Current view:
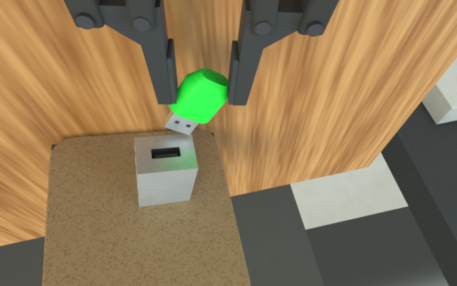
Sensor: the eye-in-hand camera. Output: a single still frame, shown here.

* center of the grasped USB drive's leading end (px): (177, 127)
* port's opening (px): (165, 152)
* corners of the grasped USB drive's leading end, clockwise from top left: (164, 119), (189, 127), (189, 135), (164, 127)
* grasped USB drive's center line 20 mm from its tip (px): (198, 99)
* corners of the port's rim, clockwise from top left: (150, 149), (179, 146), (180, 156), (152, 159)
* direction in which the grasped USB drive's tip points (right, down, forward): [-0.53, 0.54, 0.65]
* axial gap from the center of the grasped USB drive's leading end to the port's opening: 3.8 mm
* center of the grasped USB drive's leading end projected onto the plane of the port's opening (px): (176, 132)
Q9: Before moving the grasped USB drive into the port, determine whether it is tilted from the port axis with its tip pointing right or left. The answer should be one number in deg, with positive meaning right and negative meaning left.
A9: -21
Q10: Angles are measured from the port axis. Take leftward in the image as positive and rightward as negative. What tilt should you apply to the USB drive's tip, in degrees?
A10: -21°
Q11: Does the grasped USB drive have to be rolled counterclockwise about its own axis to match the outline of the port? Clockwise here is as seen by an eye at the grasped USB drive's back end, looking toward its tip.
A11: yes
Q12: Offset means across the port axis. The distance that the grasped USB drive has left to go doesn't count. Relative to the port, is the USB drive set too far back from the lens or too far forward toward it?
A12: Too far back from the lens, 11.1 mm.
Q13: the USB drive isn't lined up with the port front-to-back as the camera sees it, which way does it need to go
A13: forward, toward the camera
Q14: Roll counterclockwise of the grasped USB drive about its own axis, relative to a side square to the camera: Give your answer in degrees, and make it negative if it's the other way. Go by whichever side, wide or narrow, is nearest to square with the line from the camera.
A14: 26
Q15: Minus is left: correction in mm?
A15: -3.5 mm
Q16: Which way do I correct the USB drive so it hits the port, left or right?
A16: left
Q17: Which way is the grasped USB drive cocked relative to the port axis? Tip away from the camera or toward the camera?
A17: toward
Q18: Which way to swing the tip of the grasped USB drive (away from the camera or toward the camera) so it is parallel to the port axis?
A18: away
